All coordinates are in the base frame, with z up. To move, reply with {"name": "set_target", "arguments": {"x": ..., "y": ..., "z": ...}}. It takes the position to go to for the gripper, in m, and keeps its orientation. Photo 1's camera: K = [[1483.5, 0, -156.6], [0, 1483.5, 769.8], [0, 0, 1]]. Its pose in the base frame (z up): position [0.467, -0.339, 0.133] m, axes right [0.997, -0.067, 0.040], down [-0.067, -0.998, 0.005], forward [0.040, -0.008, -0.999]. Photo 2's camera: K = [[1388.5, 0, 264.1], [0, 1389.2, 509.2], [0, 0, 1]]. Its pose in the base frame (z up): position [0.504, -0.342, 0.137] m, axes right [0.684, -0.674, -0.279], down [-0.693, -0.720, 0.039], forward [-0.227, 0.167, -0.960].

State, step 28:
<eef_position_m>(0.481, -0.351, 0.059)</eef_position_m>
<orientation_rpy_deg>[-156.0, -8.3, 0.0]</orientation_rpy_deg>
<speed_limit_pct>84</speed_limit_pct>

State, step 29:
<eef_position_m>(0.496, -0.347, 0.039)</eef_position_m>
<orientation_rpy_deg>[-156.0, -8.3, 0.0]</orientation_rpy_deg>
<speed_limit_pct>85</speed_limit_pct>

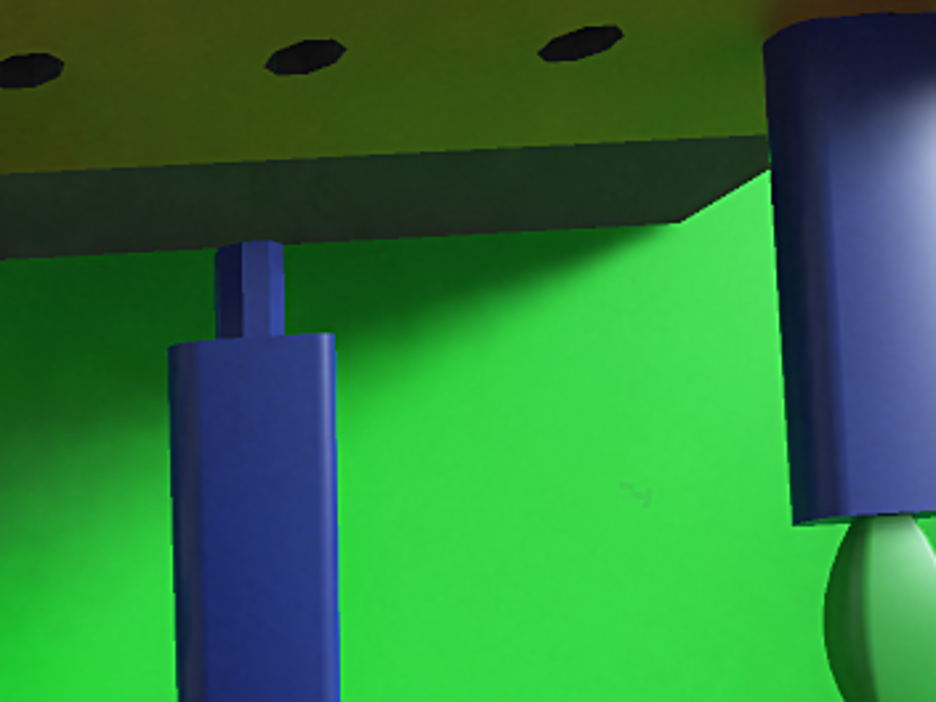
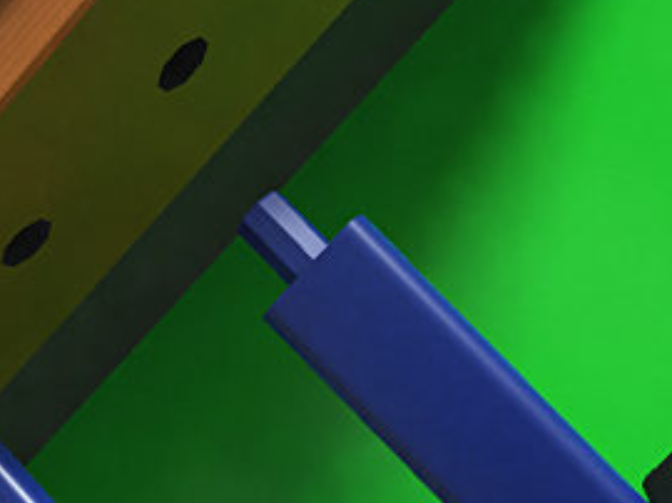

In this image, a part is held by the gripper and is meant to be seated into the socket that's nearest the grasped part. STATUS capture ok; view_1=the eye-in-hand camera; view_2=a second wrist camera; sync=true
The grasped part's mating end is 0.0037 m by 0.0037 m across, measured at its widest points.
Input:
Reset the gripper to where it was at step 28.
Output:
{"name": "set_target", "arguments": {"x": 0.481, "y": -0.351, "z": 0.059}}
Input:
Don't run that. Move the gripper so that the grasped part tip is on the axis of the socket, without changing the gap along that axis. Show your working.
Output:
Now at (0.496, -0.347, 0.039)
Move by (0.003, 0.000, 0.002)
x: 0.496 + 0.003 = 0.499
y: -0.347 + 0.000 = -0.347
z: 0.039 + 0.002 = 0.041
Final answer: {"name": "set_target", "arguments": {"x": 0.499, "y": -0.347, "z": 0.041}}
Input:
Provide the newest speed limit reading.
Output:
85%
